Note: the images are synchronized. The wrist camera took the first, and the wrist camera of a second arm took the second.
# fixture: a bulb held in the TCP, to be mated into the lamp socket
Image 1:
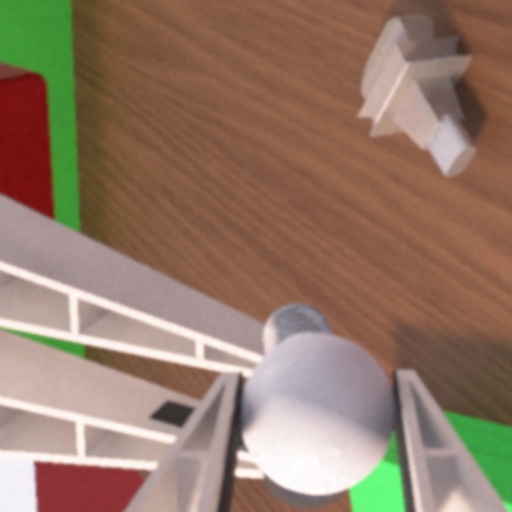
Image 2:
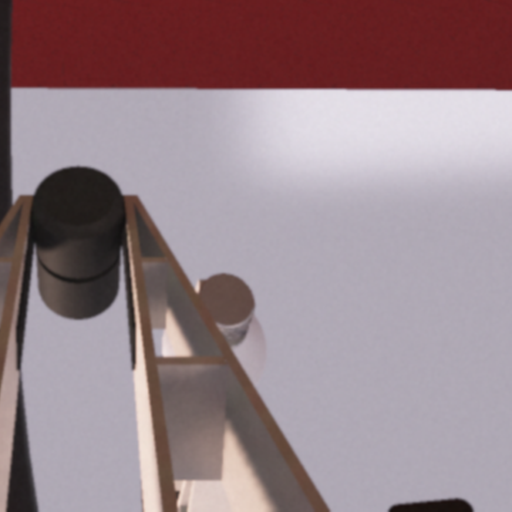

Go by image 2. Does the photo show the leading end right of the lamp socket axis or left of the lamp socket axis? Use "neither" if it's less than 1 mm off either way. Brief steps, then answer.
Leading end at x=226, y=299, lamp socket at x=78, y=283
Gap along the axis ≈ 1.8 mm
Pushed straight in, it lands at x=227, y=294
Its miss has a component of 149.2 px right
Scale that way ≈ 4.9 px/mm
Offset = 149.2 / 4.9 = 30.4 mm
=> Right
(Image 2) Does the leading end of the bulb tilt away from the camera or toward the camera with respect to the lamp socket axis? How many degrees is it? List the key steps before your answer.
Leading end at x=226, y=299
10 mm back along its center line: x=221, y=318
If it were straight, that would be at x=221, y=325
The difference has a component of 6.4 px away from the camera
At about 4.29 px/mm, that's 6.4 / 4.29 = 1.5 mm
Its back end leans asin(1.5 / 10) = 9° that way, so its leading end points toward the camera
=> Toward, 9 degrees
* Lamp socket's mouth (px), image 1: x=307, y=472
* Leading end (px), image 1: x=296, y=331
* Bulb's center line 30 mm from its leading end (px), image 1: x=321, y=425
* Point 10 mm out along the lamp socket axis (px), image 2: x=78, y=309
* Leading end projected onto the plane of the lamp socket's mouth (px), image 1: x=296, y=326
